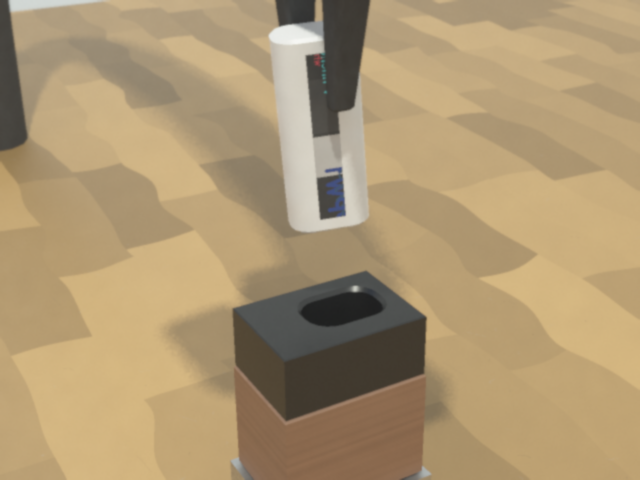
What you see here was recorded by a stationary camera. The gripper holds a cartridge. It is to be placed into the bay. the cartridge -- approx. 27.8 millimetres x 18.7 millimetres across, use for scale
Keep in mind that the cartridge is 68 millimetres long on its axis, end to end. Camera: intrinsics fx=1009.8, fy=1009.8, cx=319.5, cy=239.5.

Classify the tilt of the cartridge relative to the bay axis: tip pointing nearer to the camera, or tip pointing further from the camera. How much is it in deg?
further, 2 degrees
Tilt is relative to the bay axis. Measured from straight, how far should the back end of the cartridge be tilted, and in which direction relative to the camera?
2°, away from the camera
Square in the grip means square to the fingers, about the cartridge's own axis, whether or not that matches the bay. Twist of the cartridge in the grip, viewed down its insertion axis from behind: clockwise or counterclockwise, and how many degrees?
Clockwise 18°
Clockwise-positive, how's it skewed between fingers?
+18°
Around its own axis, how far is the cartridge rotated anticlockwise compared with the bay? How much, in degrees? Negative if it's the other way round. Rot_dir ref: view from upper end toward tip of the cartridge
-19
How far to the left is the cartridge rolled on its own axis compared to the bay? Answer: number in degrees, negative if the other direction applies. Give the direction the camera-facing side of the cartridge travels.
19
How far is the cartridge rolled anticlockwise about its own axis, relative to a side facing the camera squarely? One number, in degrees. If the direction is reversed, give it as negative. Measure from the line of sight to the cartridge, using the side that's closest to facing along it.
9
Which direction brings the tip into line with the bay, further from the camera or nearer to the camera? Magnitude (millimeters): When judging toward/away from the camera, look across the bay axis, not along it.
nearer, 10.0 mm
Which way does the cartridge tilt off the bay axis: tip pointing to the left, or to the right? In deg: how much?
right, 4 degrees
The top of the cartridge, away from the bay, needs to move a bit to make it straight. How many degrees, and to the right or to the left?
4° to the right
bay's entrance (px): (342, 305)
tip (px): (328, 219)
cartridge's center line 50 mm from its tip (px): (317, 83)
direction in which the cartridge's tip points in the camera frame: [0.08, 0.88, 0.47]
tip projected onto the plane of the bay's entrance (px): (329, 291)
